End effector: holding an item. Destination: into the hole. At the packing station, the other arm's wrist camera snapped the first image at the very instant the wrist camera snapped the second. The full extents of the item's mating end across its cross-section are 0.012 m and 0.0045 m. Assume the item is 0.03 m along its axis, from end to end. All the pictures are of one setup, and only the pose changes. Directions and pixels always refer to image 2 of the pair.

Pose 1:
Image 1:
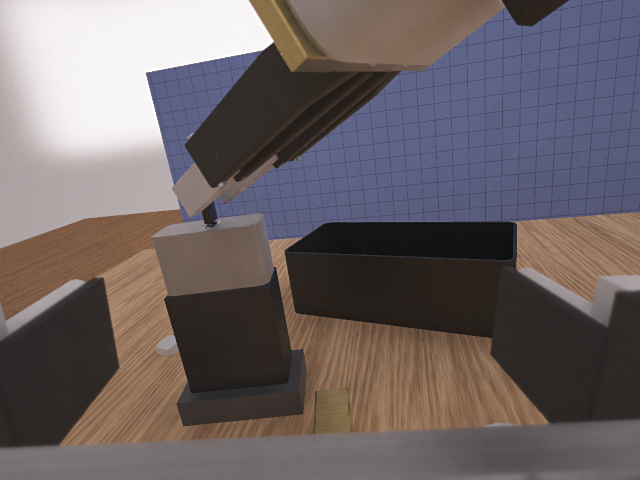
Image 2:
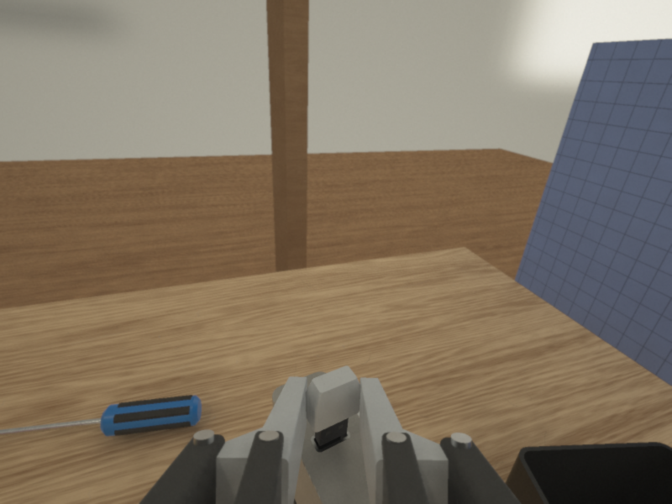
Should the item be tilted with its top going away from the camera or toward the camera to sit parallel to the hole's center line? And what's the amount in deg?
0°
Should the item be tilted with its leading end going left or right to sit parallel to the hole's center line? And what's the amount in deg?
0°
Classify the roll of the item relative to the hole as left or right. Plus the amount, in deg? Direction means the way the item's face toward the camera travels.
0°
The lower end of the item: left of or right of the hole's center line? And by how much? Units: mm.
0.0 mm
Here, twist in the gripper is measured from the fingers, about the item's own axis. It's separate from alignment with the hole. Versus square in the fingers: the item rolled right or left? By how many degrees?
30° right
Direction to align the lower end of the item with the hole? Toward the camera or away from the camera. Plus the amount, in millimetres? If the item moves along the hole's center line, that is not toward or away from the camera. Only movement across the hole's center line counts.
0.3 mm away
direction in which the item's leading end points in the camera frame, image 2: [-0.05, 0.89, 0.46]

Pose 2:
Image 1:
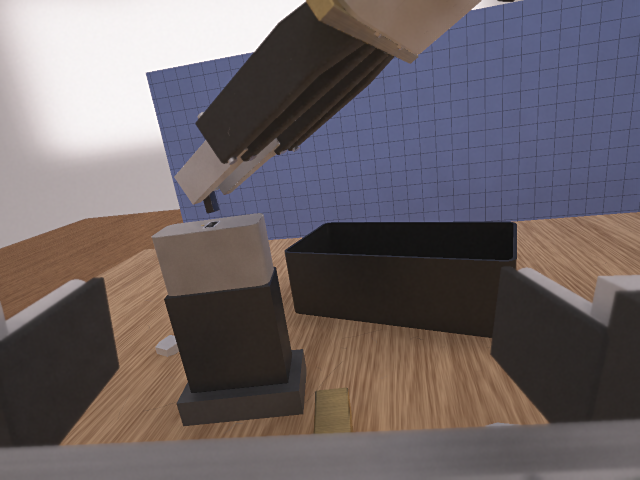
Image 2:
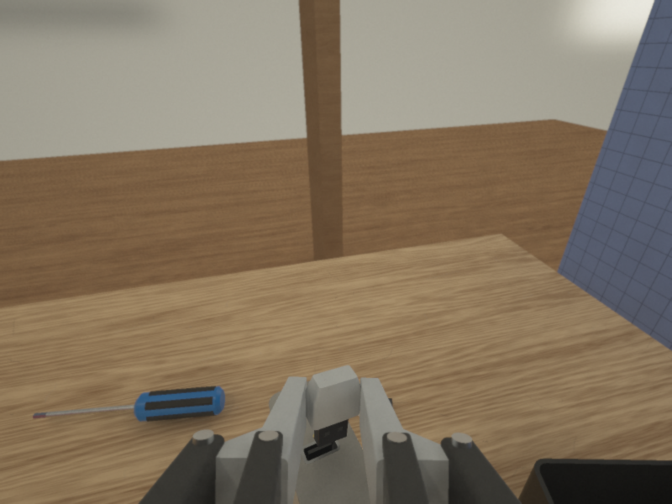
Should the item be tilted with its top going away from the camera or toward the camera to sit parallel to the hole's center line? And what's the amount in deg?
7° toward
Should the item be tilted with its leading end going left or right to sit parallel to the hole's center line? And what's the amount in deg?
5° right
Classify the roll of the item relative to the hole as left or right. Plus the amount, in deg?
2° right
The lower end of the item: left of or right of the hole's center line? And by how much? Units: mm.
4.1 mm right
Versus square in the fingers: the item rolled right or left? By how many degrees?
26° right
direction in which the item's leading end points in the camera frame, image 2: [-0.06, 0.92, 0.39]

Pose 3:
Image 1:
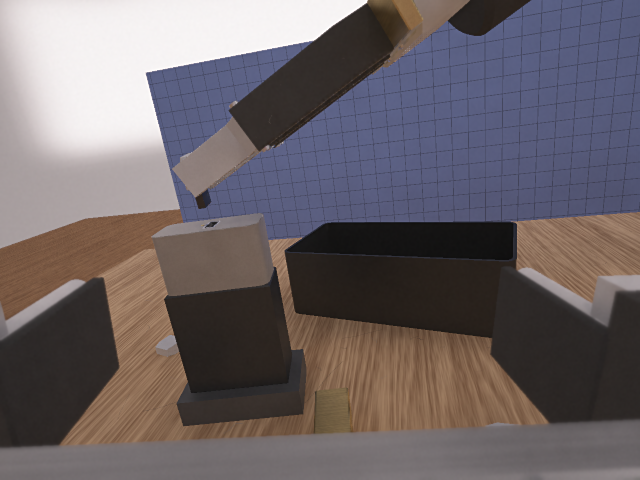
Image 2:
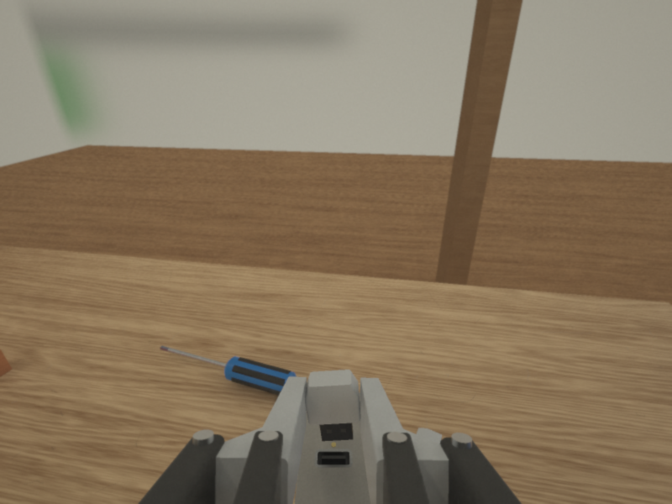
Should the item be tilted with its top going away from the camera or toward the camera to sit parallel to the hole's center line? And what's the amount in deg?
2° toward
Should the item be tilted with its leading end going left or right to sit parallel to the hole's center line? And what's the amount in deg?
5° left
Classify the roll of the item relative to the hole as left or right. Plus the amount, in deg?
0°
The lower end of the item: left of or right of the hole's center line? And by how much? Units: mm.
1.7 mm right
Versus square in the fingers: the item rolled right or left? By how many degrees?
0°
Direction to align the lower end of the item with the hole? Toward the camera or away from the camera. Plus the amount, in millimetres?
1.8 mm toward
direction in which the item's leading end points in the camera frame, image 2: [0.09, 0.90, 0.44]
